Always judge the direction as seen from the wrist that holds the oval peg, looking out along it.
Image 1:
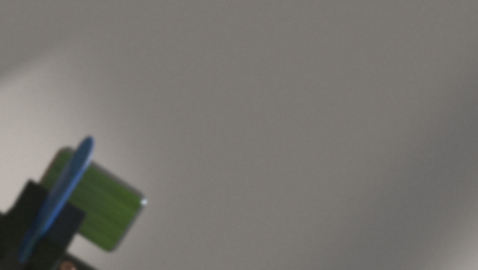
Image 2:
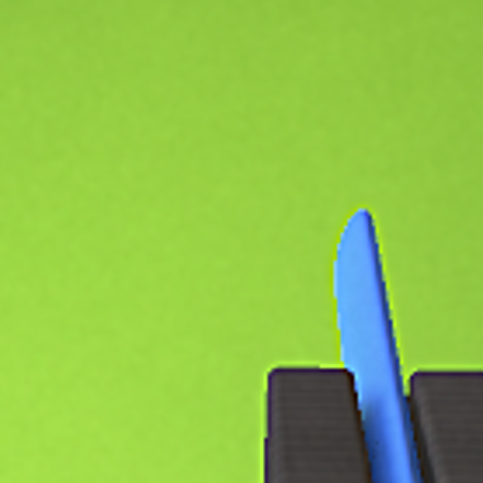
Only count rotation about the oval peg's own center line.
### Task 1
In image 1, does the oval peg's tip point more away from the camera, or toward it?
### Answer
Toward

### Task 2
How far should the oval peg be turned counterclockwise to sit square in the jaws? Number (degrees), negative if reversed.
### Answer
5.7
